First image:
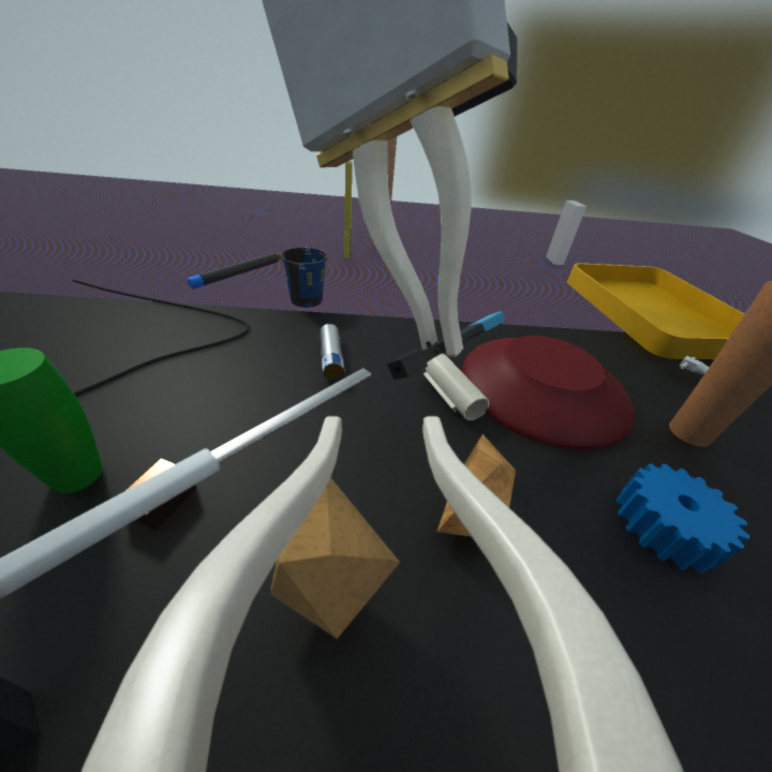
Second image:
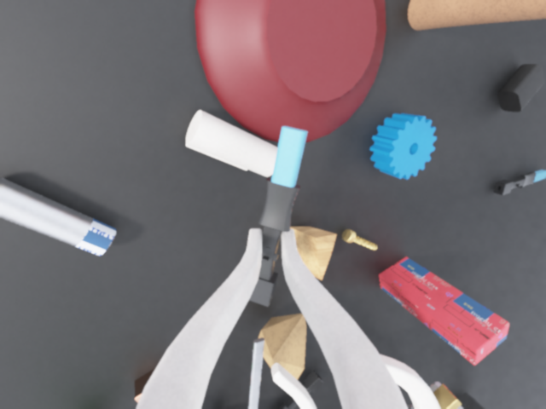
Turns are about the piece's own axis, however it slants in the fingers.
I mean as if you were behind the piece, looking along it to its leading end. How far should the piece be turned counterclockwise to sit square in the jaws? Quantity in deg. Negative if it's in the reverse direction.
+15
